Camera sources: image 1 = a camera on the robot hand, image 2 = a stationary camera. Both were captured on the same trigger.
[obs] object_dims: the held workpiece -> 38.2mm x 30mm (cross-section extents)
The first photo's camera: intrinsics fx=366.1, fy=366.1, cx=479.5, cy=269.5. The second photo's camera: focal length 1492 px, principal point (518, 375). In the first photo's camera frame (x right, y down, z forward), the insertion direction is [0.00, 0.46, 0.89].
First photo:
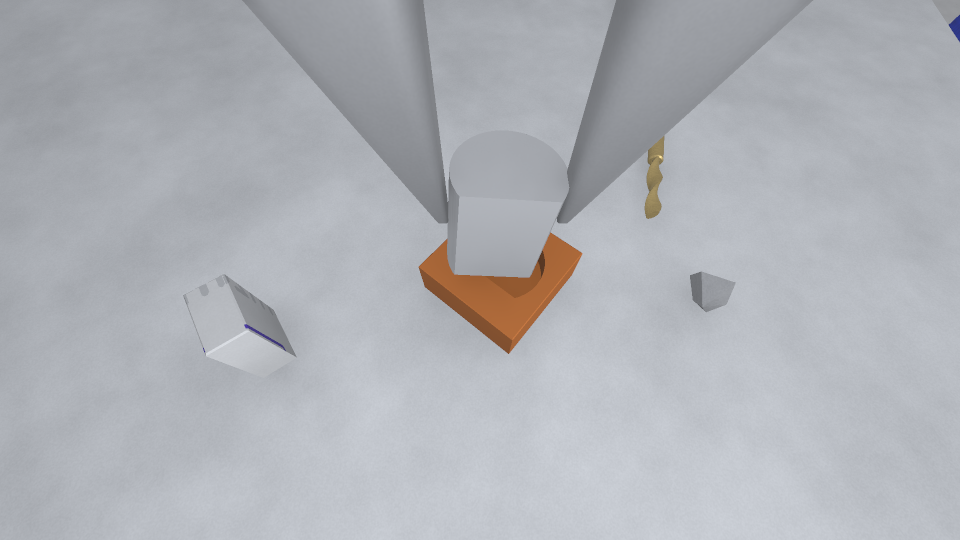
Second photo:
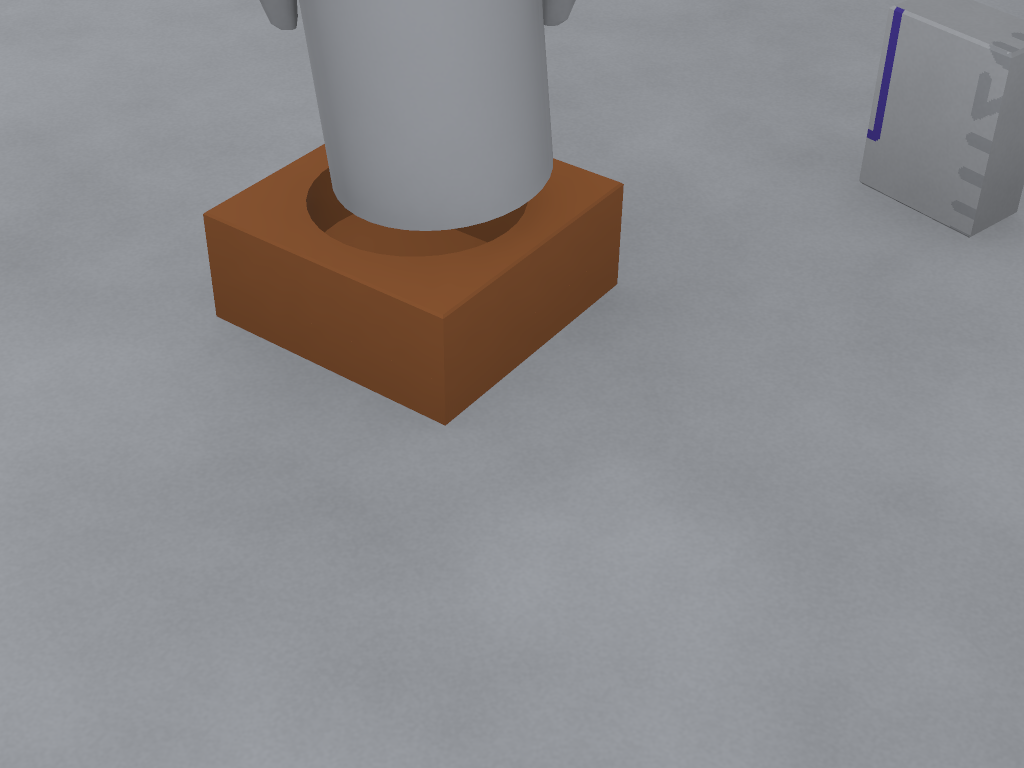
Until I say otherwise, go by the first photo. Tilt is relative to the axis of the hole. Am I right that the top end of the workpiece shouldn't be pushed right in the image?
Yes
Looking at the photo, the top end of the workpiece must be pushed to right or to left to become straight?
left
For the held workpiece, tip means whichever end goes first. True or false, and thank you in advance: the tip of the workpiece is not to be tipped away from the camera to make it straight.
False
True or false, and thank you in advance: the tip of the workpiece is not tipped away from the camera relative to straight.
True
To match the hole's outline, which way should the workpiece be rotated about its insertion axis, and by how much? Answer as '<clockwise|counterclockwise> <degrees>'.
clockwise 39.7
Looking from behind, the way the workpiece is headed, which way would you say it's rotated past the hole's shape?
Counterclockwise.
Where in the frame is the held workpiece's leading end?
(491, 253)
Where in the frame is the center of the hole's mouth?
(501, 259)
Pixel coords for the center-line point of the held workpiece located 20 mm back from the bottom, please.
(497, 226)
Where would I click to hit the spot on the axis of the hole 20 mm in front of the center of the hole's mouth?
(504, 234)
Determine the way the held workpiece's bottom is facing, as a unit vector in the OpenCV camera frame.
[-0.09, 0.49, 0.87]
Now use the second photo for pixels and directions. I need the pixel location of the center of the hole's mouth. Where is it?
(417, 196)
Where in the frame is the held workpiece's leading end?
(442, 168)
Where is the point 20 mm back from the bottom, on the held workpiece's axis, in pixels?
(429, 63)
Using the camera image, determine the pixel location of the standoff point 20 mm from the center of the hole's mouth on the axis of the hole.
(414, 91)
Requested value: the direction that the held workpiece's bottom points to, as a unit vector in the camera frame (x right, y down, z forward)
[0.07, 0.77, 0.63]
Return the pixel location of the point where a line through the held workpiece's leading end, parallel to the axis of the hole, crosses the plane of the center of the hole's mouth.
(443, 195)
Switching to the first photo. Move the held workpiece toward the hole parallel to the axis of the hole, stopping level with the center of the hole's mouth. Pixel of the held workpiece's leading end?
(491, 259)
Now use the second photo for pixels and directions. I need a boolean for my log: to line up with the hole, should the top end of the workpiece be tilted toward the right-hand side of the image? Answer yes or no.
yes
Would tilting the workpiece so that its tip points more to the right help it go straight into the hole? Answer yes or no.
no
